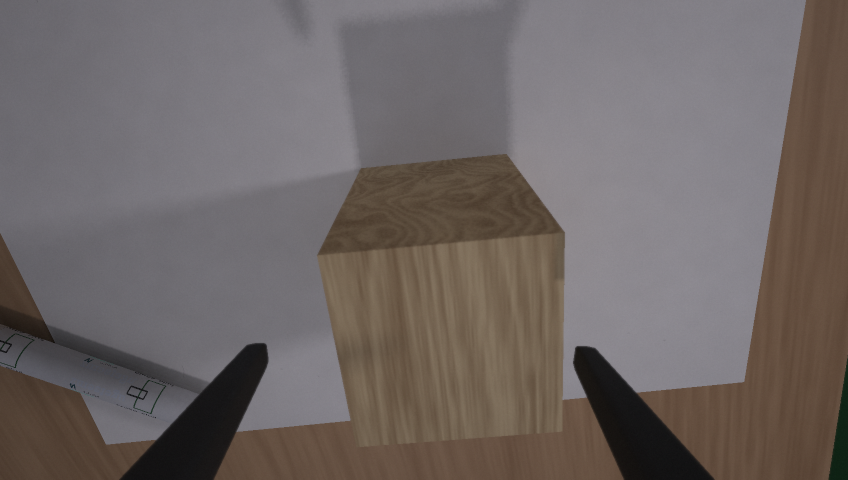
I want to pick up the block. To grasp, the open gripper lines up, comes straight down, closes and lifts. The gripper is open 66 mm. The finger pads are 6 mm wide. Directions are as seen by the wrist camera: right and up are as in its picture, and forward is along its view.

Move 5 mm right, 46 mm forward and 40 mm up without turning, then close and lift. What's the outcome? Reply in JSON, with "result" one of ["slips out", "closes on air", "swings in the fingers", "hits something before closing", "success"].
{"result": "slips out"}

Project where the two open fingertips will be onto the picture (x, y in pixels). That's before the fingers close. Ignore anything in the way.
(330, 189) and (542, 191)

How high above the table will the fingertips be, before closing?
46 mm

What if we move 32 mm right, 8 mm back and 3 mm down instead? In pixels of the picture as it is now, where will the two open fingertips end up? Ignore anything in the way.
(415, 376) and (747, 379)

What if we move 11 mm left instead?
(215, 352) and (521, 355)

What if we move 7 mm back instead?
(256, 361) and (585, 363)
